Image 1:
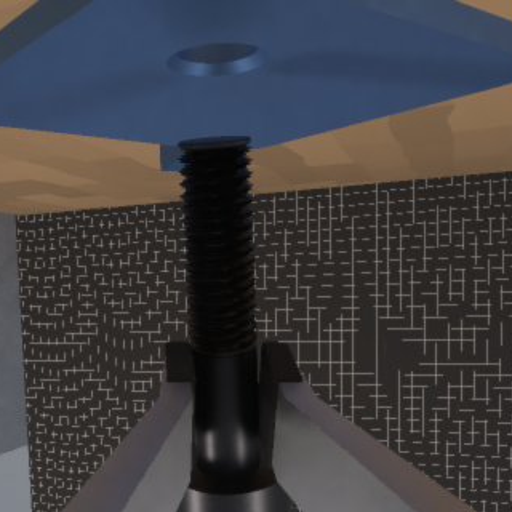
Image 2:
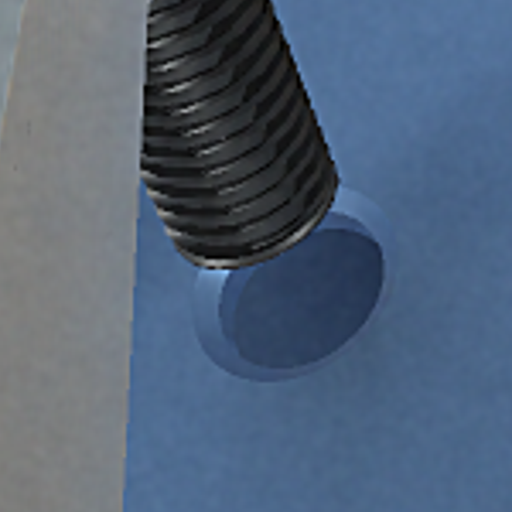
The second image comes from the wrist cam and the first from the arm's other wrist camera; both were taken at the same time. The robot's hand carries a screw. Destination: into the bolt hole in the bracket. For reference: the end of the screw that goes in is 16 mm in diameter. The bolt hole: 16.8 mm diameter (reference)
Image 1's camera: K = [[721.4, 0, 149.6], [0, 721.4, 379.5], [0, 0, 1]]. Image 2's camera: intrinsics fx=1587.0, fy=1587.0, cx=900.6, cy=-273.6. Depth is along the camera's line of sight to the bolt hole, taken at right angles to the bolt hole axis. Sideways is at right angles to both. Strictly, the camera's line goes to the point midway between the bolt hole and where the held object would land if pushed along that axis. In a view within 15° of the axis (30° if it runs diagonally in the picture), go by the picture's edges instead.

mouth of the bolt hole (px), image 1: [217, 60]
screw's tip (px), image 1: [214, 139]
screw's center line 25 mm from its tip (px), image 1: [219, 258]
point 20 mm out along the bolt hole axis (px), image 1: [219, 161]
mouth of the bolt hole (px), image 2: [296, 279]
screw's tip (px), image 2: [257, 207]
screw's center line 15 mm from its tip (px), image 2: [208, 94]
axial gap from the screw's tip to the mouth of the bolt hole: 15.4 mm
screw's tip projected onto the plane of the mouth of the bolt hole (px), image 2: [306, 274]
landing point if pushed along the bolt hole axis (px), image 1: [212, 61]

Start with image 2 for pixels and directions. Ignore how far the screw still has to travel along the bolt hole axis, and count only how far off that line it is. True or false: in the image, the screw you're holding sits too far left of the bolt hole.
False

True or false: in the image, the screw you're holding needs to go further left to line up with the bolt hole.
True

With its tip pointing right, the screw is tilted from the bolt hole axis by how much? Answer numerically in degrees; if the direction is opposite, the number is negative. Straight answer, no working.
-8.7

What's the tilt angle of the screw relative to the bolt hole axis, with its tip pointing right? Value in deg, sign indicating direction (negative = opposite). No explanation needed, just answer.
-8.7

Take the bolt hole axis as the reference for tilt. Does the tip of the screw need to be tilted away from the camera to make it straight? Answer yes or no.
yes

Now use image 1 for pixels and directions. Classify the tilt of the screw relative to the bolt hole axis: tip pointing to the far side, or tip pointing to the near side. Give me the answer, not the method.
near side

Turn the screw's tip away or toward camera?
away

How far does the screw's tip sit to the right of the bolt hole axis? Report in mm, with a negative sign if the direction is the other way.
-1.1

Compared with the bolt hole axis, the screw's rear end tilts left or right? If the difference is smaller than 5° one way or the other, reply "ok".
ok
